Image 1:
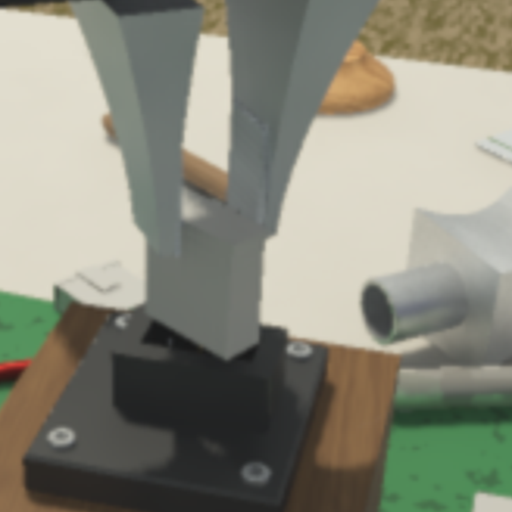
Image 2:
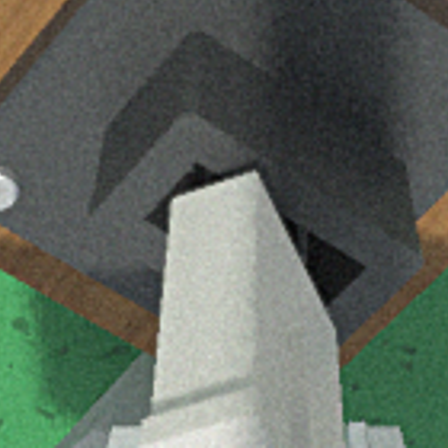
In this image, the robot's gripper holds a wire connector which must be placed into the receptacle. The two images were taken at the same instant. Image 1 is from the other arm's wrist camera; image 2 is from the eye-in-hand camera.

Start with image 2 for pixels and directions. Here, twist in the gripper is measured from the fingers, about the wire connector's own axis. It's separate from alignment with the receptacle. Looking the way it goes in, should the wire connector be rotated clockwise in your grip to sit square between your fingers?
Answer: Yes
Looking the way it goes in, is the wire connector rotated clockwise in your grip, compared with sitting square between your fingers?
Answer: No
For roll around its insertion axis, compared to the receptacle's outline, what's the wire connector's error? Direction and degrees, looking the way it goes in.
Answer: Clockwise 30°
